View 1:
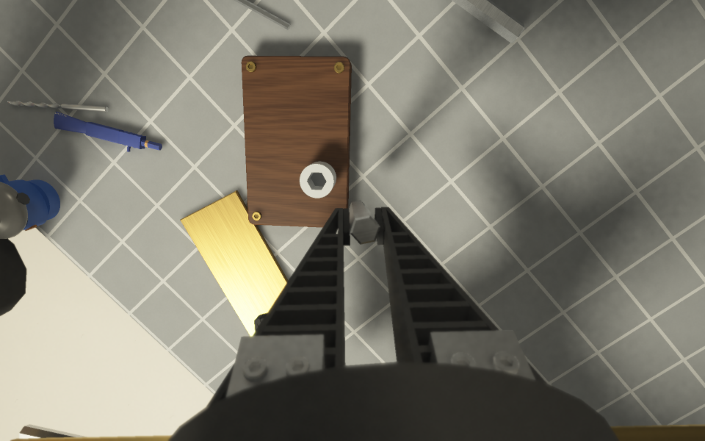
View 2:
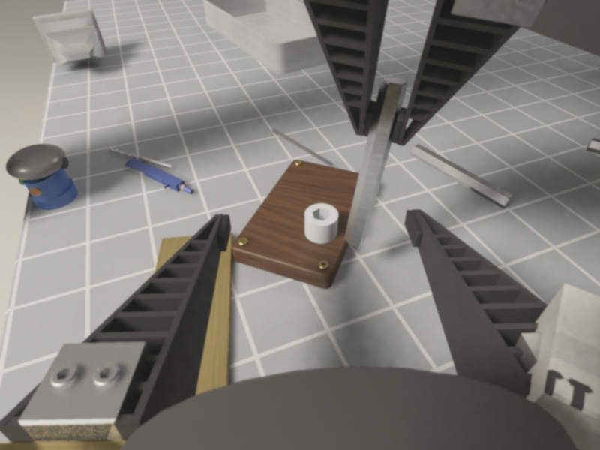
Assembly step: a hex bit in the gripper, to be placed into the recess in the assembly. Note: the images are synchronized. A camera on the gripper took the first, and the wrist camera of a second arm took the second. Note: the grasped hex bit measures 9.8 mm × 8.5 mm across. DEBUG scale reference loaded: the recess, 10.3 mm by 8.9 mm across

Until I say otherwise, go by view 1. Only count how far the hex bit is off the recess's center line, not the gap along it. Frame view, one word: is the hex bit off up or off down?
down

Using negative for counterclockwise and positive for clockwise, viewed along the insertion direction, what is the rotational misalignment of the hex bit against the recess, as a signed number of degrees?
-14°

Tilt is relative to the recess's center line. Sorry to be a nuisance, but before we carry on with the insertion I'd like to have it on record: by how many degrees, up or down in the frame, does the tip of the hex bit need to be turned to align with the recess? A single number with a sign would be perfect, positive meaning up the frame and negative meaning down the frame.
+8°

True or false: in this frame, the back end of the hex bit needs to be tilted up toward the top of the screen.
False

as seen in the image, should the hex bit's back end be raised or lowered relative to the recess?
it should be lowered.

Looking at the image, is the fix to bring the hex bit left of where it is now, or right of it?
The fix is to bring it left.

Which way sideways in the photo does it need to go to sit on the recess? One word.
left

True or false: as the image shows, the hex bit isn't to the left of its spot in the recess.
True

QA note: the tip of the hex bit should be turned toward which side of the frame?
Right
